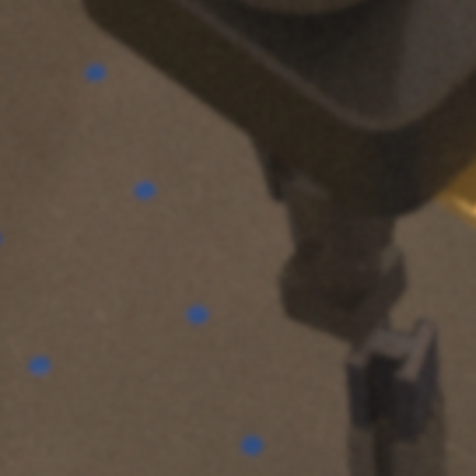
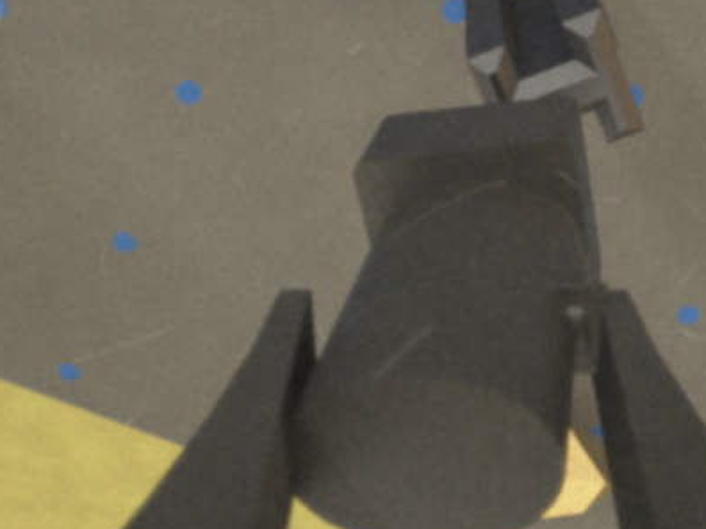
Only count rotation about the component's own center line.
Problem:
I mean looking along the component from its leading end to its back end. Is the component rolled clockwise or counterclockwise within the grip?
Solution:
Clockwise
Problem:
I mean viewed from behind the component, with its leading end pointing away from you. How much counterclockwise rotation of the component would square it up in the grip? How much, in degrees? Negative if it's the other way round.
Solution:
-10
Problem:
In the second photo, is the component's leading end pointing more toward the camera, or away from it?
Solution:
Away
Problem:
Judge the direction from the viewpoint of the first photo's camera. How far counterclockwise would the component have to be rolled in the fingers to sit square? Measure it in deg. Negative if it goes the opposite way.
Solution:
-10
